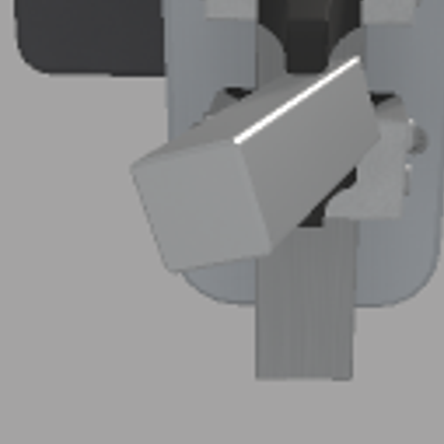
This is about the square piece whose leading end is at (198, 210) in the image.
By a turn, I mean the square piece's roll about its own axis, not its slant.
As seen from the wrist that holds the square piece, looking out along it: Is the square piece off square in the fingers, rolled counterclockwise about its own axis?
No

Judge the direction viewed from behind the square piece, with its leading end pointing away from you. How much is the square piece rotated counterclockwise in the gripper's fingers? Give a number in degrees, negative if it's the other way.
-19

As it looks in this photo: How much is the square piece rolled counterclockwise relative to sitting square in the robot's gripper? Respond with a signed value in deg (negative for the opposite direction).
19
